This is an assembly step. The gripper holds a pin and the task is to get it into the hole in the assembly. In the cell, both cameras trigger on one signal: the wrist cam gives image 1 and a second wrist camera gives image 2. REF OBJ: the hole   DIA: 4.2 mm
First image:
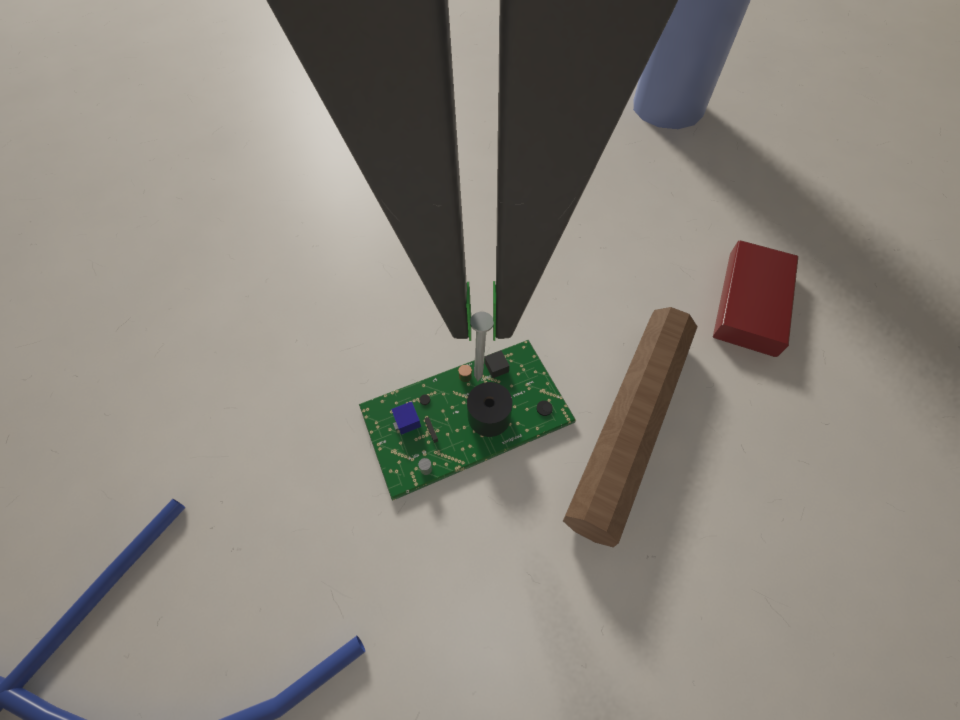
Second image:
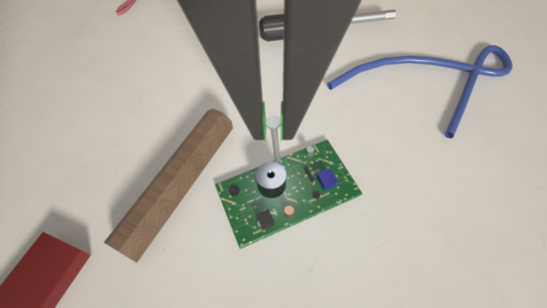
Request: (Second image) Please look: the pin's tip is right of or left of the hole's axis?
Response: Right
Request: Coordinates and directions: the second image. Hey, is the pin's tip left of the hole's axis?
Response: No
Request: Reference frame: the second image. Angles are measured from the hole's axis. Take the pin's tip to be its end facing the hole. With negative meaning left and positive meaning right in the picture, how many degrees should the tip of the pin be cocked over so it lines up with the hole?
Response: -2°
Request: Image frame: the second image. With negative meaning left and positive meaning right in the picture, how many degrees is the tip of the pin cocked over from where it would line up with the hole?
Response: 2°
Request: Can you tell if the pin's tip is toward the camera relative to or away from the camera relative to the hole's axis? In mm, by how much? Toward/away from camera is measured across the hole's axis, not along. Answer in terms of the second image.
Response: 1.5 mm toward
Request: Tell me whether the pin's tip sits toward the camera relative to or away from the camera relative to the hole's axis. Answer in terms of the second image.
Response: Toward
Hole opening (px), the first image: (489, 402)
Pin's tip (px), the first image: (477, 380)
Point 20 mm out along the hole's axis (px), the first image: (490, 379)
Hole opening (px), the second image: (270, 174)
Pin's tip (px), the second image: (278, 163)
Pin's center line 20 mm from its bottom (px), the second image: (275, 144)
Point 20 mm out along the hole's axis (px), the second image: (269, 158)
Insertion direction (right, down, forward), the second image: [0.04, 0.52, 0.86]
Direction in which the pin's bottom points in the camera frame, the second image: [0.08, 0.52, 0.85]
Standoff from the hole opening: 16.3 mm
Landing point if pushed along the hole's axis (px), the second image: (278, 176)
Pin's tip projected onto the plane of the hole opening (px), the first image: (478, 399)
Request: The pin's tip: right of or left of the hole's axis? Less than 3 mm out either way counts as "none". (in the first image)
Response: Left
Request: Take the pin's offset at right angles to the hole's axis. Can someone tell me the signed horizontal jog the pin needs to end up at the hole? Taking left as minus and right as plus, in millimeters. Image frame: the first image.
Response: +4.7 mm
